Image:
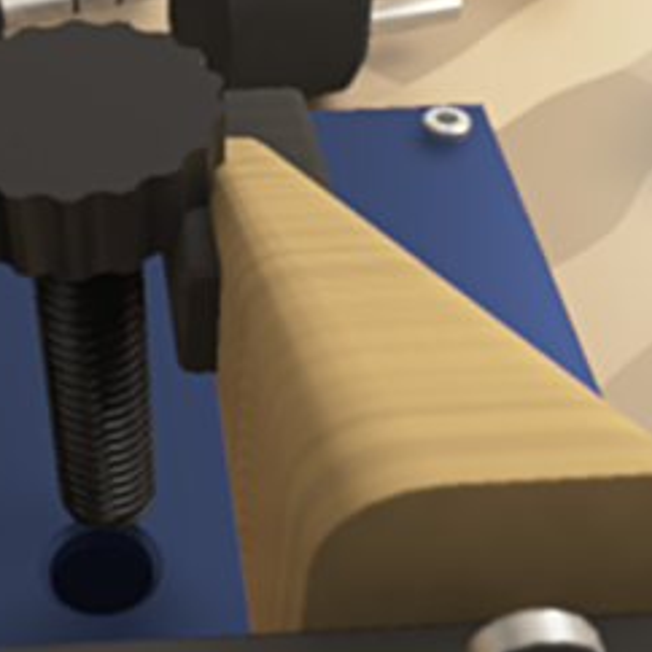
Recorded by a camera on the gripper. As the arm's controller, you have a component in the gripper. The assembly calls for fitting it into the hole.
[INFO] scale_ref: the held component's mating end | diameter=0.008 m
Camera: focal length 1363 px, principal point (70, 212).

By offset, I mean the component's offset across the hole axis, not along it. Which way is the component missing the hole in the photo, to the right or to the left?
It's missing it to the right.
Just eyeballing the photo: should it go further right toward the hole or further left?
It should go further left.
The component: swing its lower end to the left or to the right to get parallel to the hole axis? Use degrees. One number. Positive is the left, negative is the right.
1
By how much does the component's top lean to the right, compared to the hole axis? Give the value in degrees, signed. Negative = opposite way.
-1
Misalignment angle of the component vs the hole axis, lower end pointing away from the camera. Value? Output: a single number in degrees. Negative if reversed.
2
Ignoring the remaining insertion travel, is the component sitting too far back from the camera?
Yes.
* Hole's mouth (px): (100, 565)
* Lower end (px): (107, 492)
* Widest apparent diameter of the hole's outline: 106 px
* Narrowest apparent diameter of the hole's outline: 86 px
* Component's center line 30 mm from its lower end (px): (81, 208)
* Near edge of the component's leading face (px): (110, 531)
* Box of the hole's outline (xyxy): [48, 523, 153, 609]
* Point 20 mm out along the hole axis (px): (87, 390)
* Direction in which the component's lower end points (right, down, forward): [0.08, 0.76, 0.64]
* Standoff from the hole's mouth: 5.0 mm
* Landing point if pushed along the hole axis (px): (110, 532)
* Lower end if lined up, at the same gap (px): (97, 525)
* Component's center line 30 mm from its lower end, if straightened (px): (87, 196)
